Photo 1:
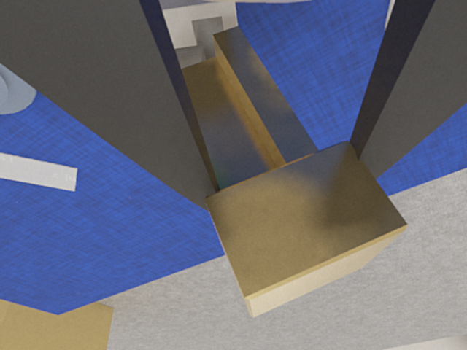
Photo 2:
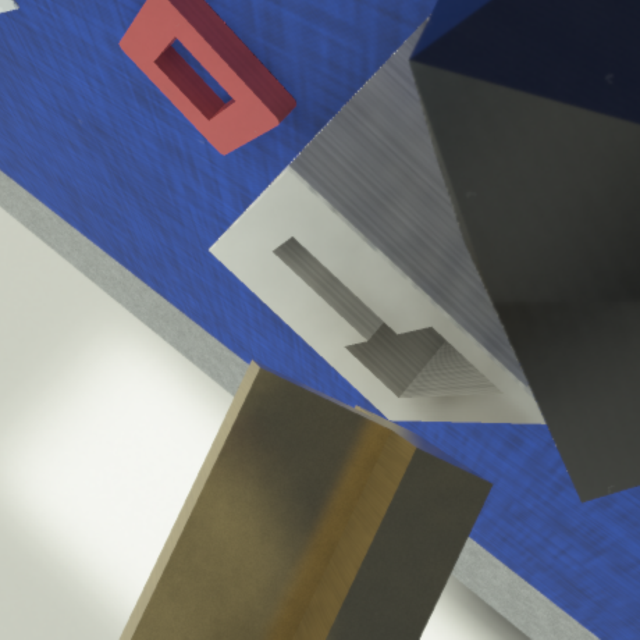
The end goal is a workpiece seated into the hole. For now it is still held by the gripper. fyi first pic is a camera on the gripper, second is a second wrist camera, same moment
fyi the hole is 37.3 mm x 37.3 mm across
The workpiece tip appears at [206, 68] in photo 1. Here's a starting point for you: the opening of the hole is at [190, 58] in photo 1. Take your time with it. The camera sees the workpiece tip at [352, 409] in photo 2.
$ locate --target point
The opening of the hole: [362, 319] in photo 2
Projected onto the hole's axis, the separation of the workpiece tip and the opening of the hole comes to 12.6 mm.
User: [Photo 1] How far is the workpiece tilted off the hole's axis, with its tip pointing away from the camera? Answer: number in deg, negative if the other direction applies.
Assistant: -8
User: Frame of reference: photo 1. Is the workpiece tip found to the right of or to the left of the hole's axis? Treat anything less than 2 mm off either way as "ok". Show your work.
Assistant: Tip at [206, 68], hole at [190, 58]
Gap along the axis ≈ 12.6 mm
Pushed straight in, it lands at [206, 55]
Its miss has a component of 15.7 px to the right
Scale that way ≈ 2.0 px/mm
Offset = 15.7 / 2.0 = 7.8 mm
Answer: Right
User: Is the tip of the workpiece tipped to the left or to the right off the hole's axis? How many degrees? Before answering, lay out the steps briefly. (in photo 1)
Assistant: Tip at [206, 68]
50 mm back along its center line: [248, 149]
If it were straight, that would be at [207, 141]
The difference has a component of 43.2 px to the right
At about 2.51 px/mm, that's 43.2 / 2.51 = 17.2 mm
Its back end leans asin(17.2 / 50) = 20° that way, so its tip points to the left
Answer: Left, 20 deg
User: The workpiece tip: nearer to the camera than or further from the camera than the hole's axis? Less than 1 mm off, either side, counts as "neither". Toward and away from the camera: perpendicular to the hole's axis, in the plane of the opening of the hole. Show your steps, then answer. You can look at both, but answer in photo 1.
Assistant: Photo 1: tip at [206, 68], hole at [190, 58]
Photo 2: tip at [352, 409], hole at [362, 319]
Let g be the gap along the axis, d the offset away from photo 1's camera, and s the offset to the right in photo 1
s ≈ 7.9 mm
In photo 1 it looks 4.1 mm out along the axis: 0.51 g + 0.86 d - 0.04 s = 4.1
In photo 2 it looks 12.3 mm out along the axis: 0.95 g + 0.29 d + 0.13 s = 12.3
Solving: g = 12.6 mm, d = -2.3 mm
Answer: Nearer
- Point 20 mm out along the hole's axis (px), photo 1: [189, 81]
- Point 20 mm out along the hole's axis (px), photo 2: [286, 408]
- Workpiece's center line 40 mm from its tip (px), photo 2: [248, 630]
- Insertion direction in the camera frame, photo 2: [0.67, -0.71, 0.22]
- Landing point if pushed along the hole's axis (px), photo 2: [399, 353]
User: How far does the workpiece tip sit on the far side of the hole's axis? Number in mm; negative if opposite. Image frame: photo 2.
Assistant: 1.4
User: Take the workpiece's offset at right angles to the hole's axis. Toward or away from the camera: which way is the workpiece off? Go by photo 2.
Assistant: Away from the camera
